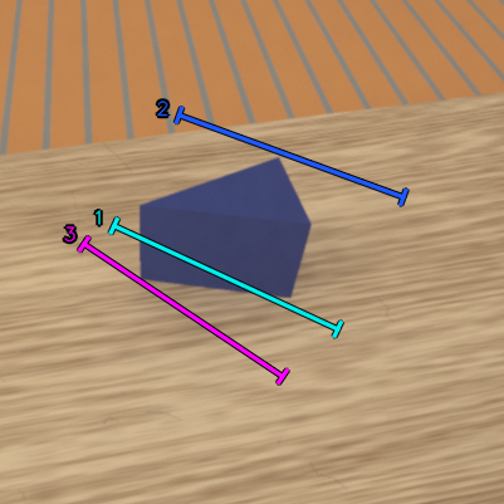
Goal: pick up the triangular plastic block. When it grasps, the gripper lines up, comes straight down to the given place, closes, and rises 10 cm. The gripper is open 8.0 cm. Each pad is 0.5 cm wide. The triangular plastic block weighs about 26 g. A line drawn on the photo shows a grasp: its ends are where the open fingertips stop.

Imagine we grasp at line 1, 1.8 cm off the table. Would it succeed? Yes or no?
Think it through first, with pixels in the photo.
Open fingertips: (114, 225) and (337, 329)
Way in: clear.
The fingers overlap it by 1.6 cm from their tips.
Width at the pads: 1.1 cm
Once gripped, the pads press on it about 20° from head-on.
Weight: about 26 g
Center of mass: (237, 233), 2.9 cm horizontally from the middle of where it's gripped
The pads can hold that.
Answer: Yes
